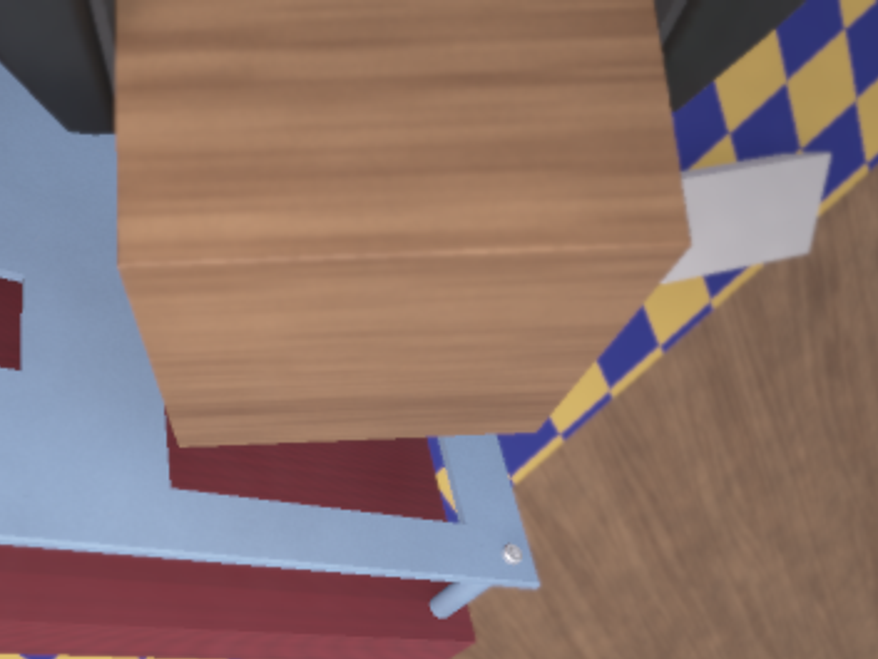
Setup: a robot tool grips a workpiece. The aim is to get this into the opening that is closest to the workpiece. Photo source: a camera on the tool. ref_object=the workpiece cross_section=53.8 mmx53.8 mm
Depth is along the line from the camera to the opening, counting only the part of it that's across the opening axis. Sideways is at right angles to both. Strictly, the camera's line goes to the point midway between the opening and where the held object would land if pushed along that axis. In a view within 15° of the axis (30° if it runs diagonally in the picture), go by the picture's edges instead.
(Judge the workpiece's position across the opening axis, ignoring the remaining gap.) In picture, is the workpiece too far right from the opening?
No

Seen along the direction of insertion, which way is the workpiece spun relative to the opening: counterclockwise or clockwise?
It's spun clockwise.

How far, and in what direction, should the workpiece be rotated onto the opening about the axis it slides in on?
2 degrees counterclockwise

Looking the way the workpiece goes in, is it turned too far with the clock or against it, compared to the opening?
With it

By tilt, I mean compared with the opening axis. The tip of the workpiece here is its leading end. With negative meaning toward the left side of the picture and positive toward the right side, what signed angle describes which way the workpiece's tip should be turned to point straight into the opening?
-13°

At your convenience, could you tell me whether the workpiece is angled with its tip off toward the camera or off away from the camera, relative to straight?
Away
